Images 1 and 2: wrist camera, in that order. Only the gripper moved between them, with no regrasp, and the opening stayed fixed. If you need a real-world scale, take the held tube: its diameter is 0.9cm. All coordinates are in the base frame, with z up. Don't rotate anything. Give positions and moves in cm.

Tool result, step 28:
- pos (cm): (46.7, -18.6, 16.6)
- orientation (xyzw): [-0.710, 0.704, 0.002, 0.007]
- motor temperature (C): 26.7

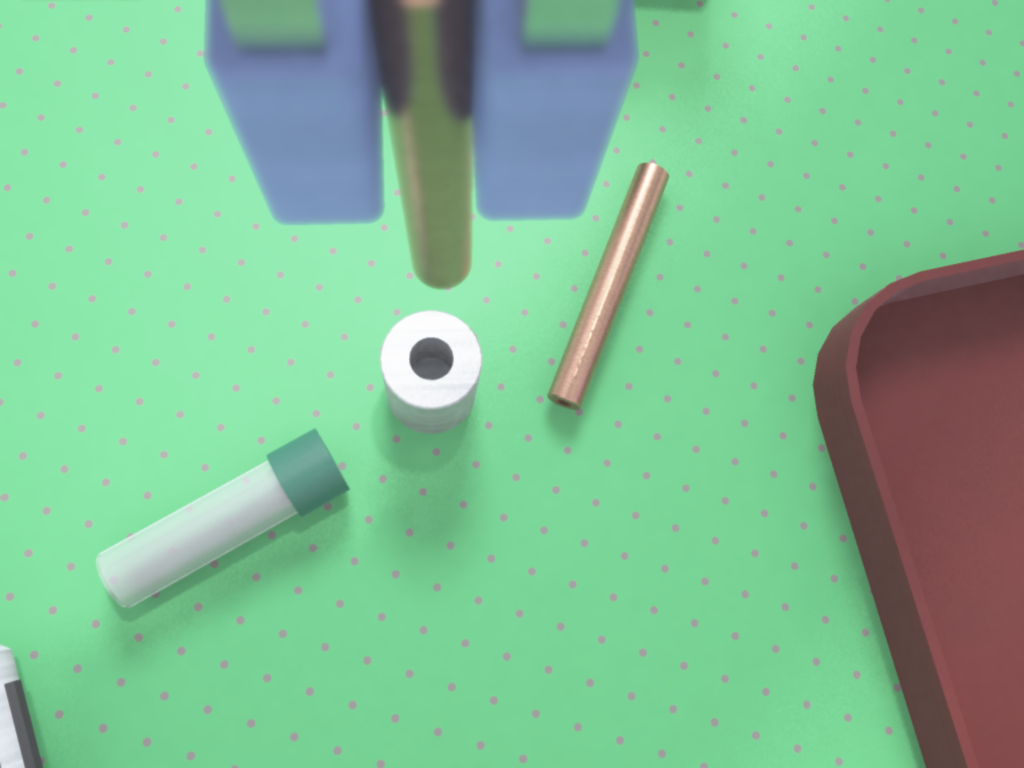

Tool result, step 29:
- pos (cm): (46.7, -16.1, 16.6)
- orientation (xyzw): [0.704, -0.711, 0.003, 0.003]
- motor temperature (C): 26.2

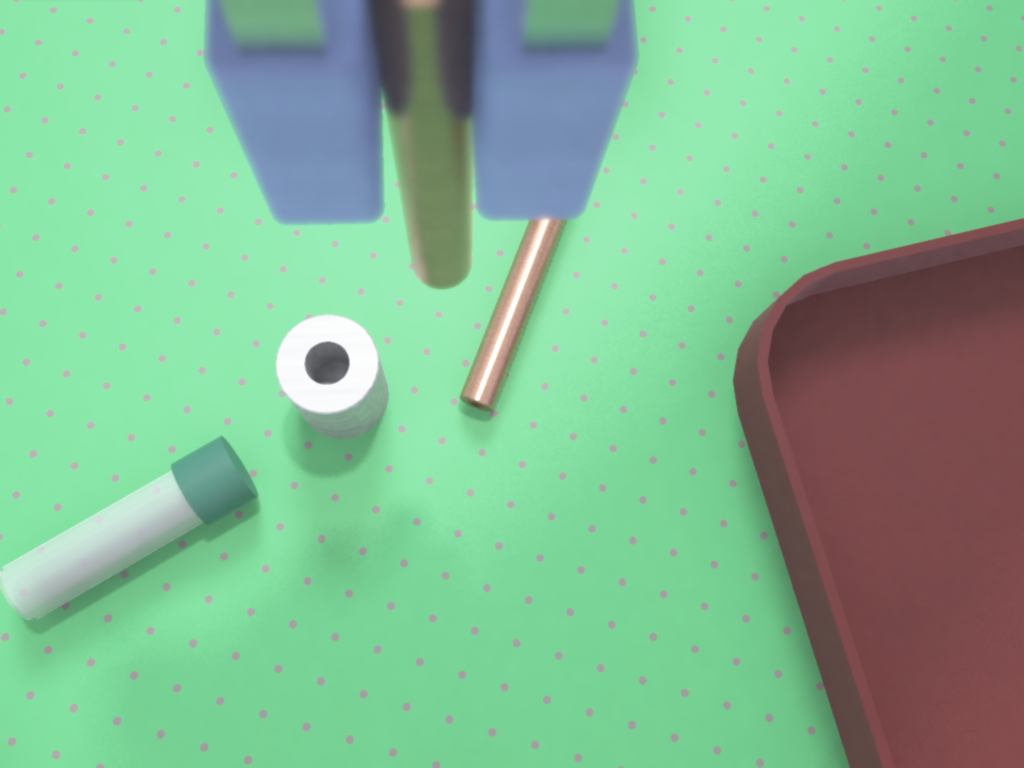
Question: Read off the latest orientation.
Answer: [0.704, -0.711, 0.003, 0.003]
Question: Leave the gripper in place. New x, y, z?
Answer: (46.7, -16.1, 16.6)
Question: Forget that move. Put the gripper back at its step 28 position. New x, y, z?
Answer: (46.7, -18.6, 16.6)
